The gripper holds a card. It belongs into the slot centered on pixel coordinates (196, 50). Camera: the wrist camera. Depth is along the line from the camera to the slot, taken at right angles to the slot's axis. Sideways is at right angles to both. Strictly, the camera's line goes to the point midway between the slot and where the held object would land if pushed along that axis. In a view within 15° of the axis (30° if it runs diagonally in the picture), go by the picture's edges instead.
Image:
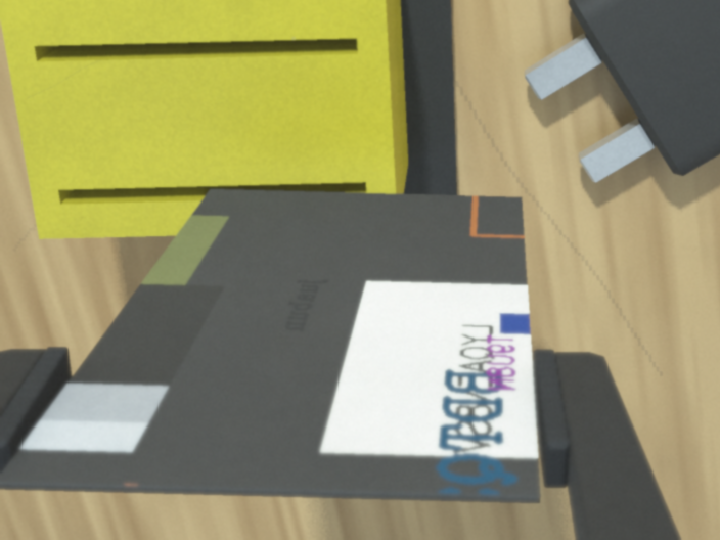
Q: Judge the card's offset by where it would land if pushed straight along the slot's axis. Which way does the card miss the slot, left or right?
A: right

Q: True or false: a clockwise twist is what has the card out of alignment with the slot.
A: True

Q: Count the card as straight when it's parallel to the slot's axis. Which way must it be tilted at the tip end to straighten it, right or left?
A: left

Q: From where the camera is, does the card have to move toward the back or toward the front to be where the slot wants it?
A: front

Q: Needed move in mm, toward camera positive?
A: 5.9 mm

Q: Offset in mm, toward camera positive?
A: -5.9 mm
